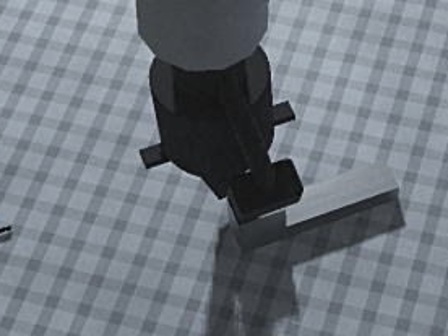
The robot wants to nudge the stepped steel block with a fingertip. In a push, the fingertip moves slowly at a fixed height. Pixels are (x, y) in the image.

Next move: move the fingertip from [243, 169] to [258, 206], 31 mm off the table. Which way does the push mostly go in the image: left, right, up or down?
down

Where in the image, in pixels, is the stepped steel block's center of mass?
[297, 207]

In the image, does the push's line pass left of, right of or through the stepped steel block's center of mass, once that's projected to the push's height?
Left of it

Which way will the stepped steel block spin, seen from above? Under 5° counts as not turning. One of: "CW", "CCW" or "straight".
CCW
